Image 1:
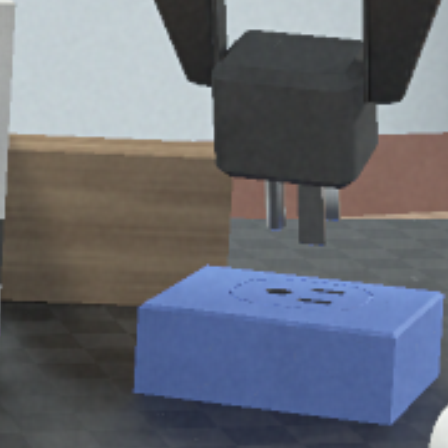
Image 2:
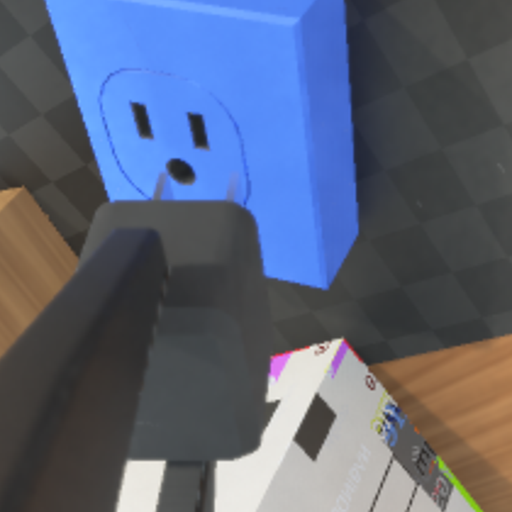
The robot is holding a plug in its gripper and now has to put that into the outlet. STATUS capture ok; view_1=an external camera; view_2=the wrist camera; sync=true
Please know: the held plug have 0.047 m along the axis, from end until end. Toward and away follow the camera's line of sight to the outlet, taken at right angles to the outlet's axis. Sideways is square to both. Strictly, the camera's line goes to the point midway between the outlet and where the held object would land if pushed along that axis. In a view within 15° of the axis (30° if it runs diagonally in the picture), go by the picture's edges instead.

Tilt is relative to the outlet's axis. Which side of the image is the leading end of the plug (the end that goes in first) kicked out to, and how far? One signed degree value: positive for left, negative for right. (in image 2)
14°
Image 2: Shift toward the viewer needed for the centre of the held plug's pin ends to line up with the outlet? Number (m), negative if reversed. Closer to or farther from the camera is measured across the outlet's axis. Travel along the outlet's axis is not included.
-0.014
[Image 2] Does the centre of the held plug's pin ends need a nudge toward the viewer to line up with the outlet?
No
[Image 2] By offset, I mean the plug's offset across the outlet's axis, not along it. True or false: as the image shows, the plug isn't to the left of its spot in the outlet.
True
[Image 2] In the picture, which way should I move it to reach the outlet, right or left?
left
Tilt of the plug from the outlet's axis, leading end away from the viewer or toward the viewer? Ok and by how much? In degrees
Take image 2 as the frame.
12 degrees away
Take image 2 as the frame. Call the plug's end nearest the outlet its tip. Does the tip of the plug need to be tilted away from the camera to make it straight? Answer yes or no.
no
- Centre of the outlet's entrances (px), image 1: (301, 294)
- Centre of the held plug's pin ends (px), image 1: (299, 229)
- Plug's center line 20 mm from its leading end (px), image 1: (297, 154)
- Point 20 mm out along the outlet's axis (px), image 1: (306, 214)
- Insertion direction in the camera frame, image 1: [-0.06, 1.00, 0.07]
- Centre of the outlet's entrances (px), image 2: (175, 148)
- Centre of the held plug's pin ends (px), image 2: (207, 208)
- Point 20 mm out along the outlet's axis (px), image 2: (126, 206)
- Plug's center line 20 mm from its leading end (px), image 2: (191, 281)
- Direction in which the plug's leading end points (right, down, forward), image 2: [0.00, -0.76, 0.65]
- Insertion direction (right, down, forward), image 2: [0.31, -0.72, 0.61]
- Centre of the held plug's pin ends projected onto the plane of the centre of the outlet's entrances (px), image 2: (250, 149)
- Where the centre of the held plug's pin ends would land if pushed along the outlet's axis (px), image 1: (294, 309)
